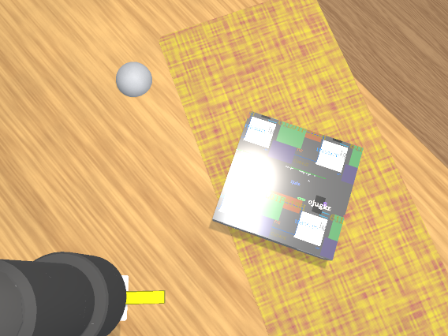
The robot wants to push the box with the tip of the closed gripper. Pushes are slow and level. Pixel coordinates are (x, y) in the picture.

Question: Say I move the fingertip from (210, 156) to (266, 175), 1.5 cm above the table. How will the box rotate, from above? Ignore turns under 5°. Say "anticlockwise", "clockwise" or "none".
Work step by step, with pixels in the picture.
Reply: In the picture, it goes mostly right.
The center of mass is at (286, 185).
The push's line passes through the center of mass.
Pushing right, through the center of mass, slides it with almost no turn.
Answer: none
